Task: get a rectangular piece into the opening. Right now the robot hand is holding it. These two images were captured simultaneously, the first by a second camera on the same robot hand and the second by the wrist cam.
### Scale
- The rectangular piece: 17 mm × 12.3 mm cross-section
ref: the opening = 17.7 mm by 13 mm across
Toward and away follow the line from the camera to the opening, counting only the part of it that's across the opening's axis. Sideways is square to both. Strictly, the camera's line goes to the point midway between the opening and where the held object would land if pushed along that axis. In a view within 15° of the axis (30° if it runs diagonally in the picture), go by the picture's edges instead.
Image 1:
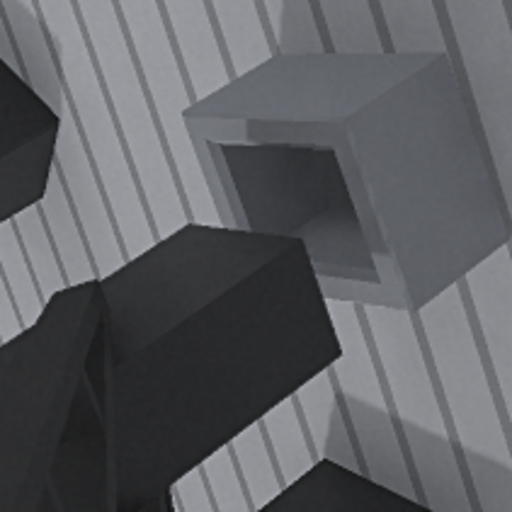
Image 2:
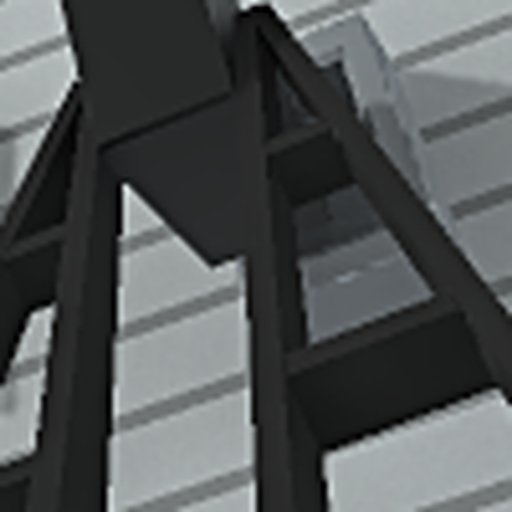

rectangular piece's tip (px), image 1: [266, 284]
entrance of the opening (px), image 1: [289, 208]
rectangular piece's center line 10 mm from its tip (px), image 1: [193, 335]
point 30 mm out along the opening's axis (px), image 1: [65, 360]
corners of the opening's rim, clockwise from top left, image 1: [213, 147], [329, 154], [372, 274], [254, 258]
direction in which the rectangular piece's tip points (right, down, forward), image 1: [0.75, -0.38, 0.54]
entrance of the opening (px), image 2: [307, 157]
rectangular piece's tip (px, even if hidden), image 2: [248, 163]
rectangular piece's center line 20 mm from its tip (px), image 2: [182, 84]
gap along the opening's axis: 6.9 mm
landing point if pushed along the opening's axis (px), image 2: [268, 187]
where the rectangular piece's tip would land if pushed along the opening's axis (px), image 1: [313, 251]
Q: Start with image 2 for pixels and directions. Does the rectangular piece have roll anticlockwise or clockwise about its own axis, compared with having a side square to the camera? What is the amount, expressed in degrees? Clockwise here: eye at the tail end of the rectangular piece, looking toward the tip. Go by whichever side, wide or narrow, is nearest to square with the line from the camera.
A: 22° clockwise
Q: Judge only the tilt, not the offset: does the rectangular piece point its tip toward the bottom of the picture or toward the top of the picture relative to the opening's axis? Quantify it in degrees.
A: 0°
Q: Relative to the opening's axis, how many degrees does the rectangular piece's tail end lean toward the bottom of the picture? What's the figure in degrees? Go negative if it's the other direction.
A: 0
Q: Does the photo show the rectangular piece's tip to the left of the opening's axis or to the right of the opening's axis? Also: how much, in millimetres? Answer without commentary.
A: 4.1 mm left
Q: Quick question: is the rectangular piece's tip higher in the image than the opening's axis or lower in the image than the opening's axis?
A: lower
